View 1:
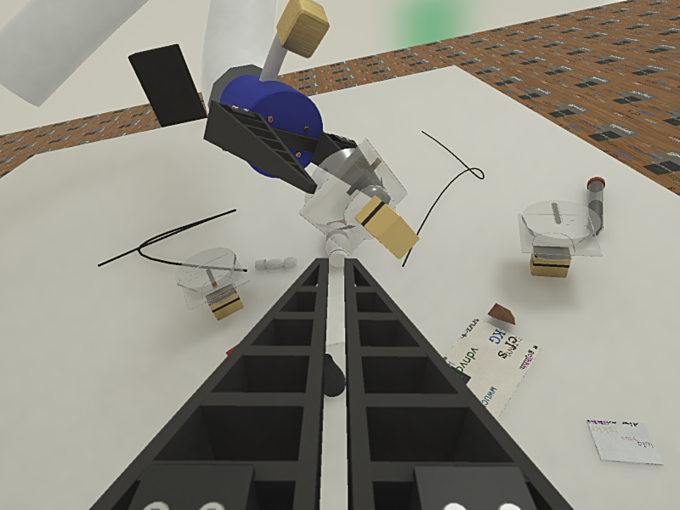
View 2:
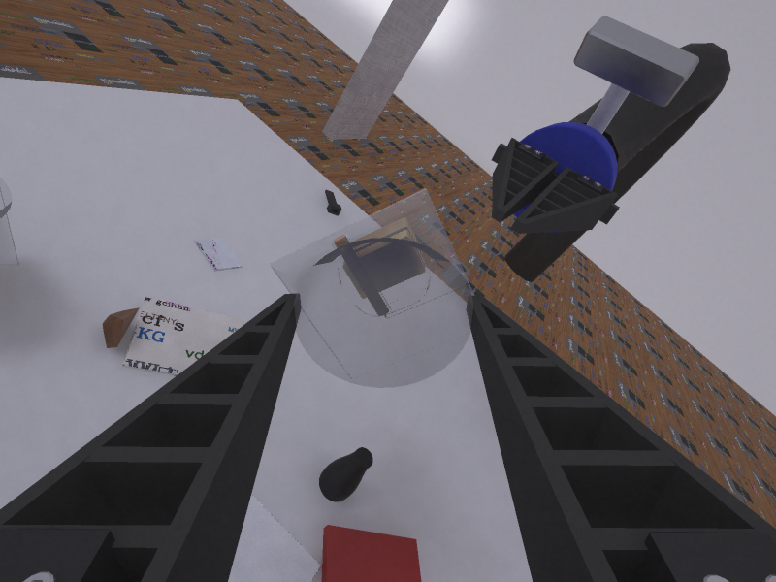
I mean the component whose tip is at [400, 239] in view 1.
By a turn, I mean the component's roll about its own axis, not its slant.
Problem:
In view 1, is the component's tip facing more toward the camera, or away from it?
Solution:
toward
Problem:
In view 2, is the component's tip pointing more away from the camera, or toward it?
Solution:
away
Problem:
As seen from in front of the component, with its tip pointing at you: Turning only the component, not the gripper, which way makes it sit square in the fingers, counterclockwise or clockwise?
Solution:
counterclockwise
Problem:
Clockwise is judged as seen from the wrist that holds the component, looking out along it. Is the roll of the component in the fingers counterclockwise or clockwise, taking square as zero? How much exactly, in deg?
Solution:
27.2° counterclockwise
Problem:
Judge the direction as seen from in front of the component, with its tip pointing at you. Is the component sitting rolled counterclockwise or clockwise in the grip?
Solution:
clockwise
